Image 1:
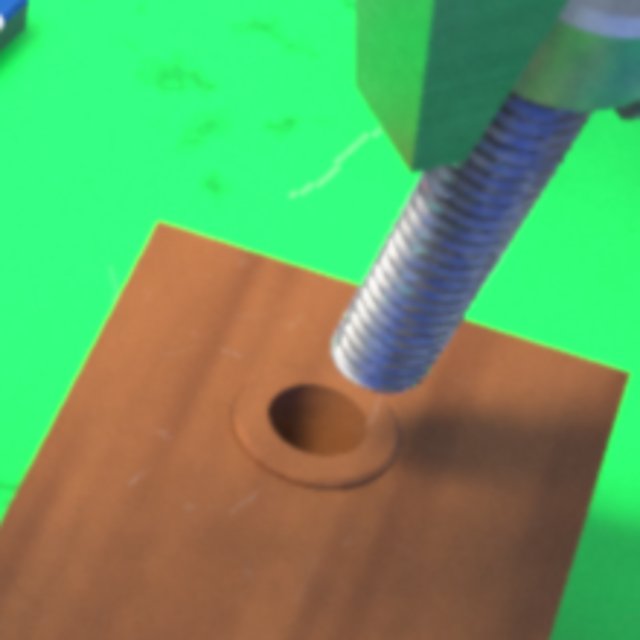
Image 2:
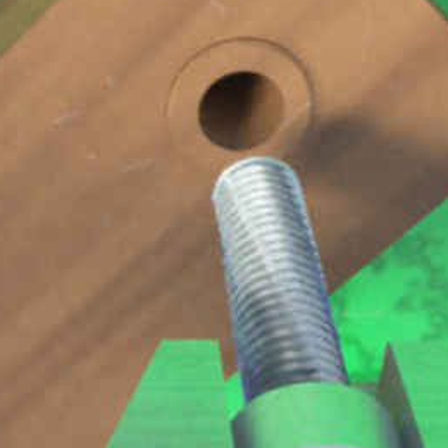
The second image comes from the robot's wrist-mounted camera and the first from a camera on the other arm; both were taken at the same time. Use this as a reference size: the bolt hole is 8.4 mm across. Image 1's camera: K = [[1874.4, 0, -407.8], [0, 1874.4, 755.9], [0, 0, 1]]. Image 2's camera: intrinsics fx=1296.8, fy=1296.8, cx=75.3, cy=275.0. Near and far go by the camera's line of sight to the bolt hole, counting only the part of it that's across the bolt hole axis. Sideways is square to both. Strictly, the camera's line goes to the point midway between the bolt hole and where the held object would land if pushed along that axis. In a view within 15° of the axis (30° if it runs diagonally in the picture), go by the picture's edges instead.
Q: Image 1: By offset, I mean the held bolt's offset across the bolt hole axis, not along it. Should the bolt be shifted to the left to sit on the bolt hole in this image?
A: Yes
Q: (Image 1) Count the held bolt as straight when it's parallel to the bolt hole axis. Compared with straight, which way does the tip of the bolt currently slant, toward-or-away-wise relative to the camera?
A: Away from the camera
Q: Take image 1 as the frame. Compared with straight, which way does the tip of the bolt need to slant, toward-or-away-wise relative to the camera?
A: Toward the camera
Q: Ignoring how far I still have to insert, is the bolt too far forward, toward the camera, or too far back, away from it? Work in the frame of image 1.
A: It's too far forward.
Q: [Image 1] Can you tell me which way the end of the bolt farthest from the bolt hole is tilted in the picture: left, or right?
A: Right
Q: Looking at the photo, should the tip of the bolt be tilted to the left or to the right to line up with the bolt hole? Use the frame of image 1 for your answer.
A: To the right.
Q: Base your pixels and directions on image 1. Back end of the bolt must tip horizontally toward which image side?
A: Left
